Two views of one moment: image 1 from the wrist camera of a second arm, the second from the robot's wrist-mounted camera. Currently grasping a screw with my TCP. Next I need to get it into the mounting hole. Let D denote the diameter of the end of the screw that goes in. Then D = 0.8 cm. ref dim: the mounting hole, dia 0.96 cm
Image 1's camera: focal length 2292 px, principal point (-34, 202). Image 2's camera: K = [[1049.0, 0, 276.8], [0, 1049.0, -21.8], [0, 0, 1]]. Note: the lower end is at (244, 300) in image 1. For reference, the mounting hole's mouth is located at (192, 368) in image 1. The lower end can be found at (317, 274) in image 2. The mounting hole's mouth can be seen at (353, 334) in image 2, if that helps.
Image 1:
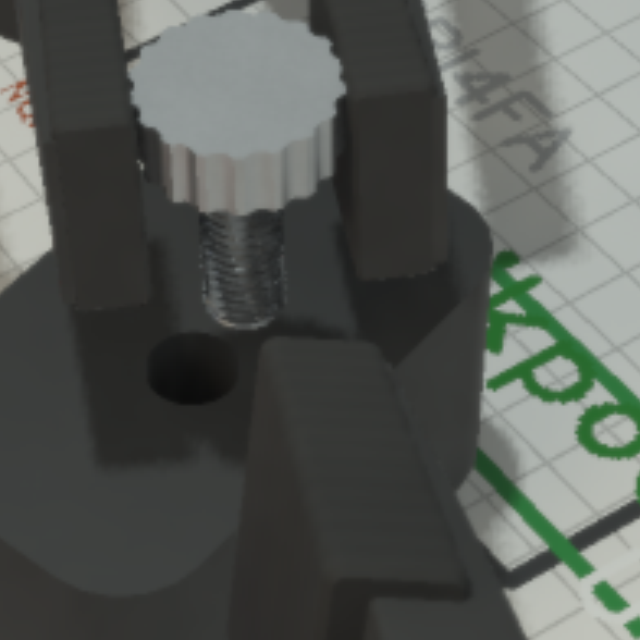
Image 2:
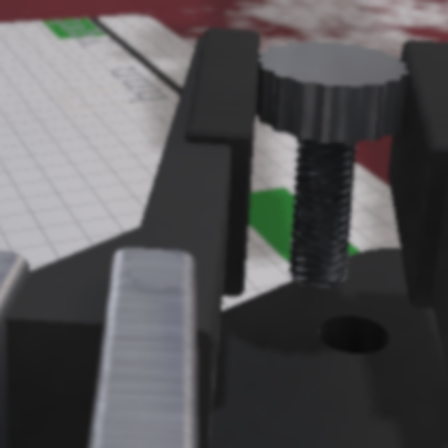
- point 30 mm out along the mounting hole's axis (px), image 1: (179, 155)
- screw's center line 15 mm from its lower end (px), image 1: (240, 193)
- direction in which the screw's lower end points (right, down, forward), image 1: [0.11, 0.69, 0.71]
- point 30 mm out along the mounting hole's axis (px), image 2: (370, 122)
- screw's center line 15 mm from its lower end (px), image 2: (325, 168)
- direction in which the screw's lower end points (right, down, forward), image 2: [-0.06, 0.98, 0.21]
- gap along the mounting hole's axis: 8.7 mm
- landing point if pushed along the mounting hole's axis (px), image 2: (313, 334)
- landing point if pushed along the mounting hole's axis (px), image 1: (246, 358)
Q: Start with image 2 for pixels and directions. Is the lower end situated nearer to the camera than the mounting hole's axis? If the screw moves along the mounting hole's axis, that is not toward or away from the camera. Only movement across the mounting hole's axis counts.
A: yes
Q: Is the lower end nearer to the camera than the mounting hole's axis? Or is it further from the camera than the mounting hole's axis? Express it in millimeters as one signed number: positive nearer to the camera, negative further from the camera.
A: +1.1
